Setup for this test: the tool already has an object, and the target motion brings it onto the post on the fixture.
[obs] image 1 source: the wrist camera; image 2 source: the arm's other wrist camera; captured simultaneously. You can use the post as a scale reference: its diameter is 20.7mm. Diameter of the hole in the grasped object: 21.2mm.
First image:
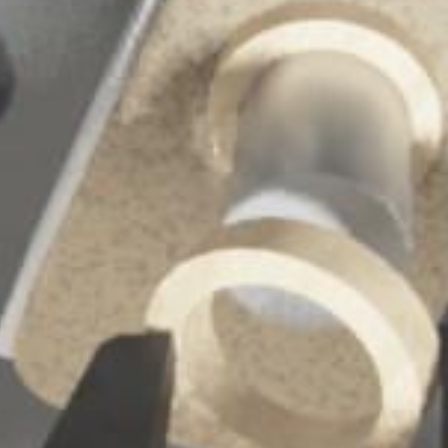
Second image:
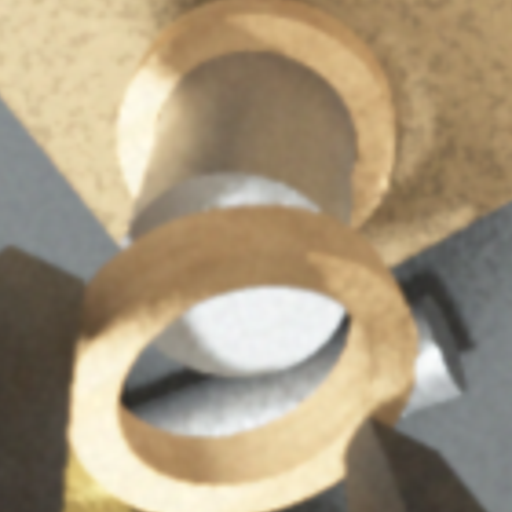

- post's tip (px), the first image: (314, 254)
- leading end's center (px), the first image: (307, 337)
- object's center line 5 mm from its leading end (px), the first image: (286, 366)
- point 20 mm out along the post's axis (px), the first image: (304, 372)
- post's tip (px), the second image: (232, 278)
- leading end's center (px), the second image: (228, 341)
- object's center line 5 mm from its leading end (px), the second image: (243, 382)
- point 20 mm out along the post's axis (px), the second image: (211, 401)
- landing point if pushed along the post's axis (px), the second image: (240, 267)
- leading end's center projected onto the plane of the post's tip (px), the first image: (314, 264)
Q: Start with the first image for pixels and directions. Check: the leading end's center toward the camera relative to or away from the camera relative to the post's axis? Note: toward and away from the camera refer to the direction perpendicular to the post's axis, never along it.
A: away
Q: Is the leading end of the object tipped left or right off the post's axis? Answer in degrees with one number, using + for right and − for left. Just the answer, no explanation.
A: 21
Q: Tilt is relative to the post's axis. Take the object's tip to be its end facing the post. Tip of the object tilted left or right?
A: Right
